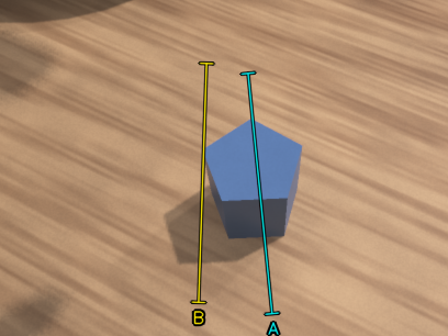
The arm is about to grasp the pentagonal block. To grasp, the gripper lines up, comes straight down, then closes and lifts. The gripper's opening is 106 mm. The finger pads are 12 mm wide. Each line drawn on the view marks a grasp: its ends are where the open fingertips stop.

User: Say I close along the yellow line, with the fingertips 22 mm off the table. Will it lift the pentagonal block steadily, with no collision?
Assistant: No
